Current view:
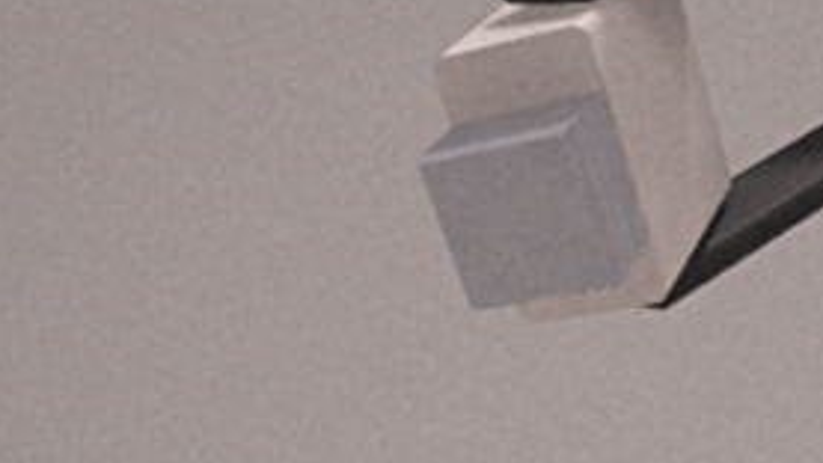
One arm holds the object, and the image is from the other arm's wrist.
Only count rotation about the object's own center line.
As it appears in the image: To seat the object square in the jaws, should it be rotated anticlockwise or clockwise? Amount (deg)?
Clockwise, 4 deg
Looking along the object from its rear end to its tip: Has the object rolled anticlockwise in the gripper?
No
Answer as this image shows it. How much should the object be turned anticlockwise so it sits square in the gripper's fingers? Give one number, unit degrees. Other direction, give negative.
-4
